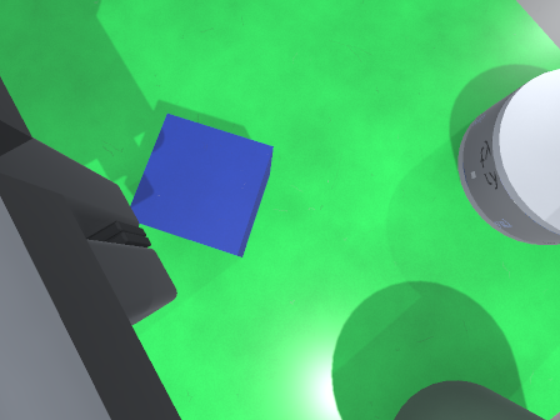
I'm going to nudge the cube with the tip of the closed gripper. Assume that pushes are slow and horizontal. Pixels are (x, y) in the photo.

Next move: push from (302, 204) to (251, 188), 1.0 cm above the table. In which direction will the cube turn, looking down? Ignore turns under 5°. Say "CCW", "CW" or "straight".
CCW
